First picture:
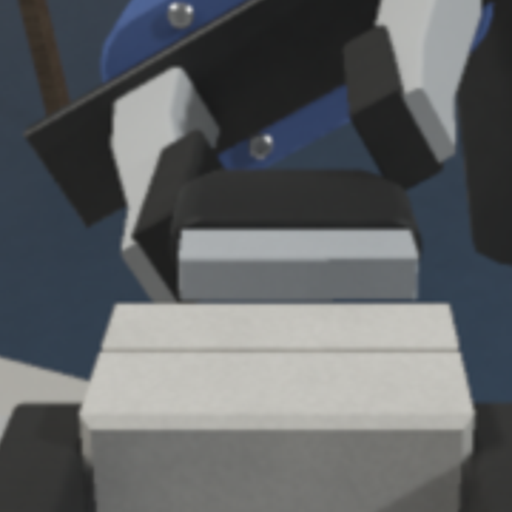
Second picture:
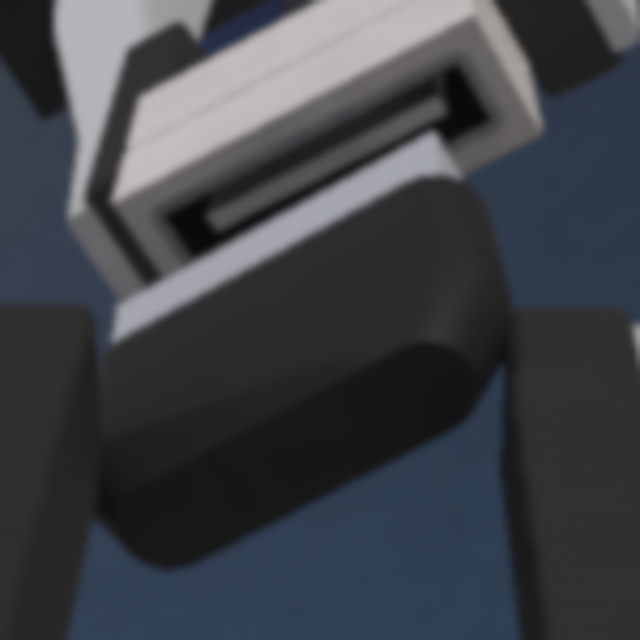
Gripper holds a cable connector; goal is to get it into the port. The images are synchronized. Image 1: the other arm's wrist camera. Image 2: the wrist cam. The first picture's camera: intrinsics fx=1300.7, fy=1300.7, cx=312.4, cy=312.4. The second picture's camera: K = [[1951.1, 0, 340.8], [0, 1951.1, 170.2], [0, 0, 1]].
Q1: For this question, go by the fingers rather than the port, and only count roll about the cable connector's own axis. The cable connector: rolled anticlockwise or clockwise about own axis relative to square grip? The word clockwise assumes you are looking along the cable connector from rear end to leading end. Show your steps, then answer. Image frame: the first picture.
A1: Across its leading end, its midline runs from (179, 279) to (417, 278)
Square in the fingers, that would run from (197, 334) to (403, 222)
So it's rolled about 31° anticlockwise
So: Anticlockwise
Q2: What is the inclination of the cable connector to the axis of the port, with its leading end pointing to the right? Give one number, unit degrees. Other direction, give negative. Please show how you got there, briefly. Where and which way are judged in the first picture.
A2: Leading end at (298, 279)
20 mm back along its center line: (293, 218)
If it were straight, that would be at (300, 218)
The difference has a component of 6.7 px to the left
At about 7.75 px/mm, that's 6.7 / 7.75 = 0.9 mm
Its rear end leans asin(0.9 / 20) = 3° that way, so its leading end points to the right
So: +3
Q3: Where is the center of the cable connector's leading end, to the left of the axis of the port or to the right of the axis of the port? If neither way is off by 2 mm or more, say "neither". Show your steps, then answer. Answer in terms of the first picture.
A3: Leading end at (298, 279), port at (282, 357)
Gap along the axis ≈ 16.2 mm
Pushed straight in, it lands at (297, 340)
Its miss has a component of 13.8 px to the right
Scale that way ≈ 9.61 px/mm
Offset = 13.8 / 9.61 = 1.4 mm
So: neither
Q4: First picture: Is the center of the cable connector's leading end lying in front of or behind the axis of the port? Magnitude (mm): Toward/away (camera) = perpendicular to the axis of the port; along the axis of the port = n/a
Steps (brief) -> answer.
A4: The first picture: leading end at (298, 279), port at (282, 357)
The second picture: leading end at (291, 246), port at (325, 168)
Let g be the gap along the axis, d the offset away from the first picture's camera, and s the offset to the right in the first picture
s ≈ 1.4 mm
In the first picture it looks 9.1 mm out along the axis: 0.45 g - 0.89 d + 0.01 s = 9.1
In the second picture it looks 5.9 mm out along the axis: 0.42 g + 0.76 d + 0.51 s = 5.9
Solving: g = 16.1 mm, d = -2.1 mm
So: 2.1 mm in front
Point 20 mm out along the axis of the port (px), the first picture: (286, 281)
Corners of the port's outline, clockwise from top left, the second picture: (161, 214), (458, 60), (493, 121), (199, 271)
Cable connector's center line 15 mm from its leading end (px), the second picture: (293, 342)
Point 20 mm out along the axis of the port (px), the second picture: (321, 281)
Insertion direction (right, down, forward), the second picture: [0.01, -0.42, 0.91]
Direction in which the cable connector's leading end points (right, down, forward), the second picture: [-0.03, -0.40, 0.92]
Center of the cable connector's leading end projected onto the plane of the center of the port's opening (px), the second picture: (297, 157)
